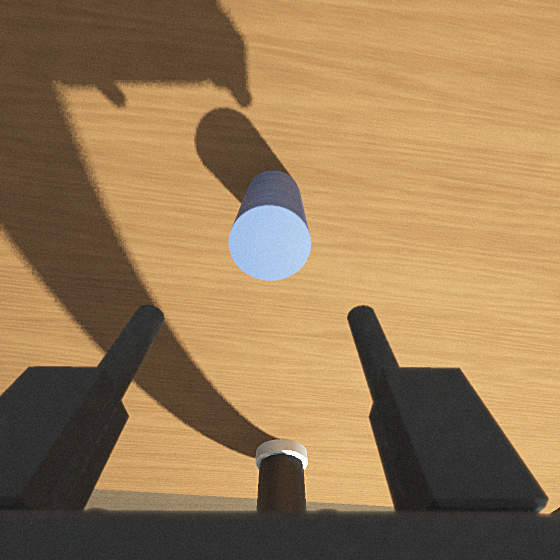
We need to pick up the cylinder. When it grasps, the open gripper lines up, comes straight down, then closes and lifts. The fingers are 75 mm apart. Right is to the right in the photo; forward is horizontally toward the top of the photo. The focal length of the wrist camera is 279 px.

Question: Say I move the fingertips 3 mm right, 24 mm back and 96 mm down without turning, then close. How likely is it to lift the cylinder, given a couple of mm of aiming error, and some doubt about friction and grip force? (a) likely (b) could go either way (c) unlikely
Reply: c

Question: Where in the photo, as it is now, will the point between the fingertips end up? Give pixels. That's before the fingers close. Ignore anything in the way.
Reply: [271, 257]

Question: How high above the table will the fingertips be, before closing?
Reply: 68 mm

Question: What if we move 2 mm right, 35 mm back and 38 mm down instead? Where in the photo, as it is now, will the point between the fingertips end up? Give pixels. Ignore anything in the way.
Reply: [267, 319]

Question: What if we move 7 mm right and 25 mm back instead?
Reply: [273, 354]
